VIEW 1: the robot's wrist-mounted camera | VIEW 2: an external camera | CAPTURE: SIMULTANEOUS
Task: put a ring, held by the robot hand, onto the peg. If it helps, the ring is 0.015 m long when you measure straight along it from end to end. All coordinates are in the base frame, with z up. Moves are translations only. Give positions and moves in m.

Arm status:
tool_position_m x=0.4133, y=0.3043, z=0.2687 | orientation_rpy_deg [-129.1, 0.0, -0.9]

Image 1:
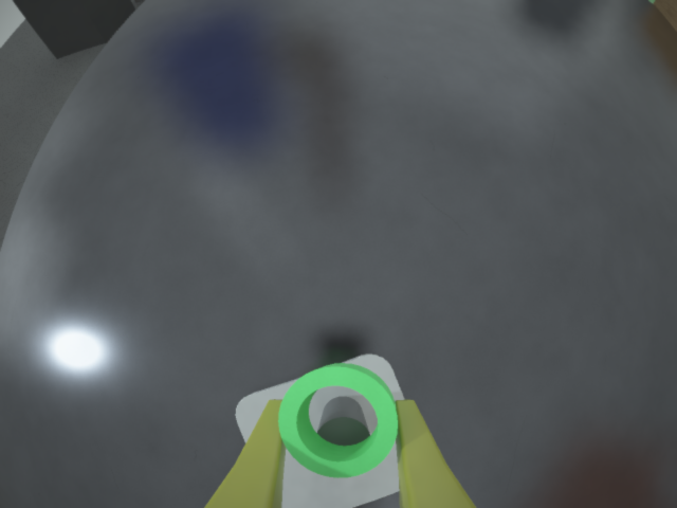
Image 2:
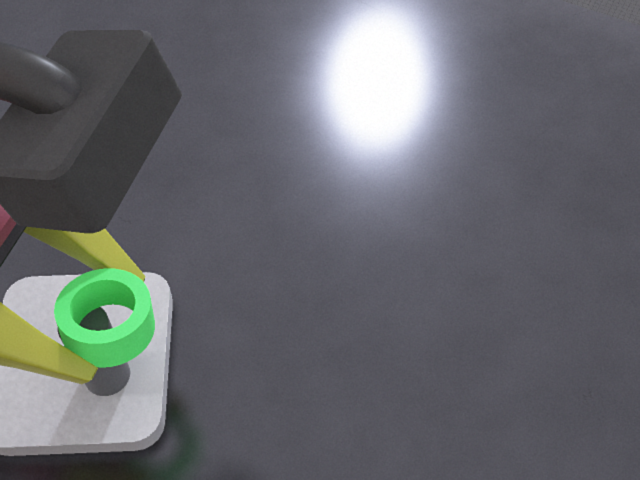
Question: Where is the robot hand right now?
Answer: x=0.4133, y=0.3043, z=0.2687
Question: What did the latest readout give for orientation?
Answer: [-129.1, 0.0, -0.9]
